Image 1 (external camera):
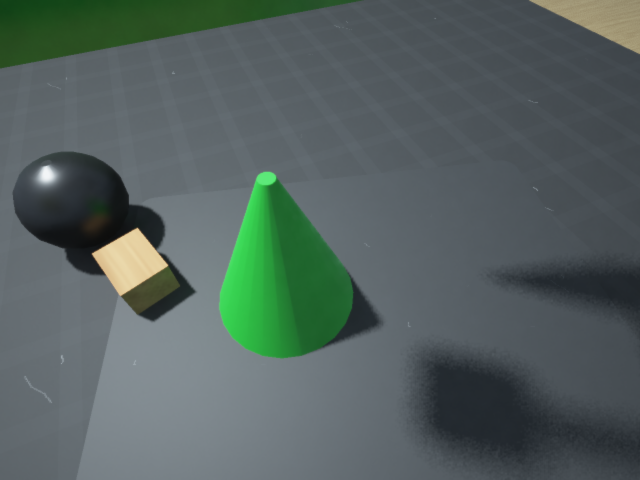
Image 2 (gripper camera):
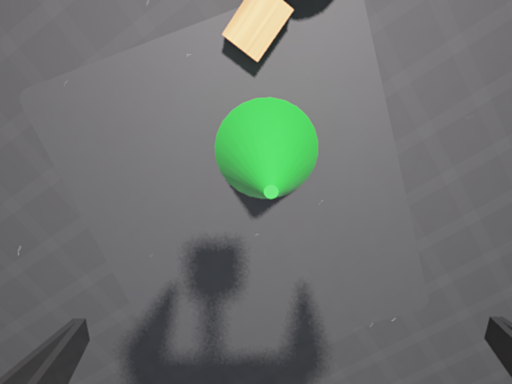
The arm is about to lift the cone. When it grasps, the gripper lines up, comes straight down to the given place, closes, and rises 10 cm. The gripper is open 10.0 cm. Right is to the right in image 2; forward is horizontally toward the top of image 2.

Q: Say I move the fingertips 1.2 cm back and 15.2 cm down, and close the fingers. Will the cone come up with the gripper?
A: Yes.
